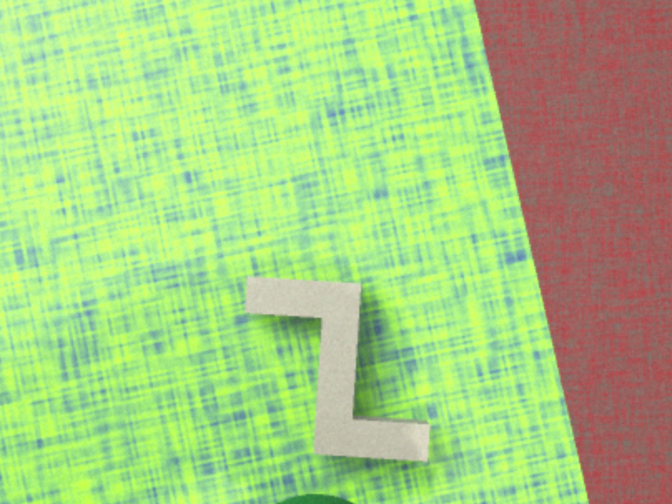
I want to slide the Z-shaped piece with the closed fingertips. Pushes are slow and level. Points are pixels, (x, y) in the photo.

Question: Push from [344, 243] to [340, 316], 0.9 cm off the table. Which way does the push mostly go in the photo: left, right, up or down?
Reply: down

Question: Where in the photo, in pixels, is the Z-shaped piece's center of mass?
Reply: [337, 367]

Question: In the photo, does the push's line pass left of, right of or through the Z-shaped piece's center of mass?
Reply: Through it

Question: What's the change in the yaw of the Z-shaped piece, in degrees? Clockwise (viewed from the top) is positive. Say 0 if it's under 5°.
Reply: 0
